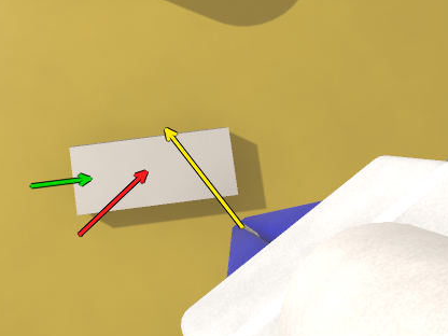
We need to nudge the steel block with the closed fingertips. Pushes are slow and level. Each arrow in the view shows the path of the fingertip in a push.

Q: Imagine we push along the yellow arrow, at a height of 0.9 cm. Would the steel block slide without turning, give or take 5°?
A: No
